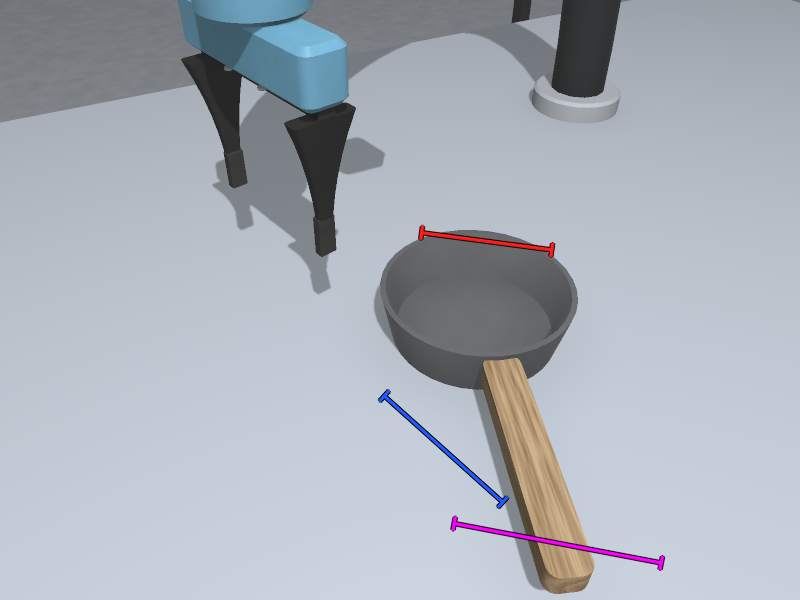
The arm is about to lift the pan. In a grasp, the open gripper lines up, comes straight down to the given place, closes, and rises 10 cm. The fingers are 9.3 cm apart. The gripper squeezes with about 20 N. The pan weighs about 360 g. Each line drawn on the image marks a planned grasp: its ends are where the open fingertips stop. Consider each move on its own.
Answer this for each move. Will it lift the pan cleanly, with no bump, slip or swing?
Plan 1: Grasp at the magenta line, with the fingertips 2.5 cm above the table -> No
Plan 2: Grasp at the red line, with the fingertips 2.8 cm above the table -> No
